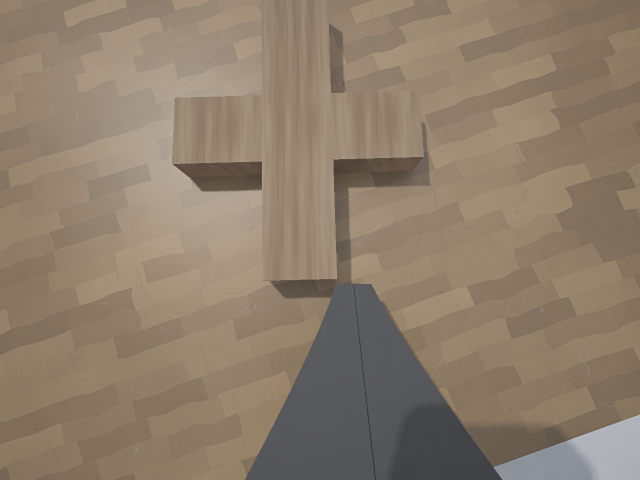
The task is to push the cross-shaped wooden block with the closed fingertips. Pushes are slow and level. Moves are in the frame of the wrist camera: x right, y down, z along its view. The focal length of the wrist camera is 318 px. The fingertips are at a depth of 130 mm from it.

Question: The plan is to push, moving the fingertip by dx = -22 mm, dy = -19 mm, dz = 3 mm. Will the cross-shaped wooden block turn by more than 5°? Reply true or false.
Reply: true
